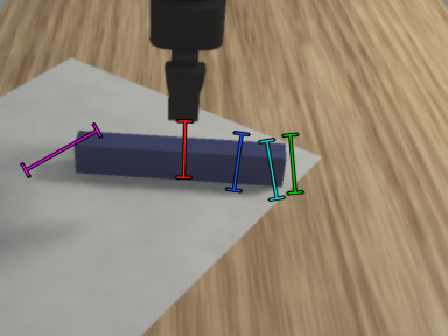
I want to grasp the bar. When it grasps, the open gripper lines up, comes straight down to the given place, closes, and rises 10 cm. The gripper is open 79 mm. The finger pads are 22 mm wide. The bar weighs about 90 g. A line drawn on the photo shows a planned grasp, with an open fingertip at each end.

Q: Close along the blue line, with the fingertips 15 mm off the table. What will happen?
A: It's held firmly, and lifts cleanly.
